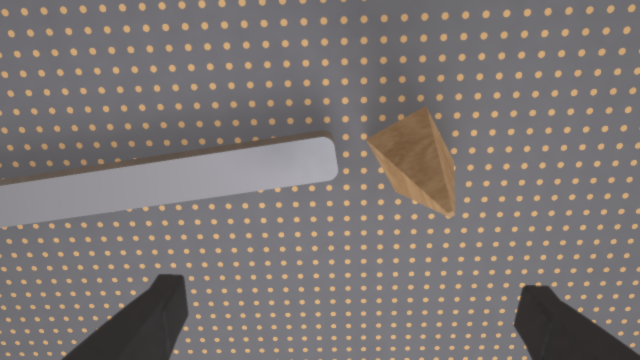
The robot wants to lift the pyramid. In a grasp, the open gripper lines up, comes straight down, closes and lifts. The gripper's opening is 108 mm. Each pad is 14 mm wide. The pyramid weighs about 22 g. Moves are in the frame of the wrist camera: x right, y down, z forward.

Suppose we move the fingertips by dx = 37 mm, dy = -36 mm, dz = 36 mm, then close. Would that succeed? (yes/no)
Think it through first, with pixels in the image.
Open fingertips: (303, 185) and (563, 192)
Their height above the table: 59 mm
Way in: clear.
The fingers overlap it by 21 mm from their tips.
Width at the pads: 14 mm
Once gripped, the pads press on it about 15° from head-on.
Weight: about 22 g
Center of mass: (418, 162), 0 mm horizontally from the middle of where it's gripped
The pads can hold that.
Answer: yes

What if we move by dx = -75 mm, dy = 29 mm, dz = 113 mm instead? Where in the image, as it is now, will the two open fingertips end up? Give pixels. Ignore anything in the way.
(124, 289) and (301, 295)
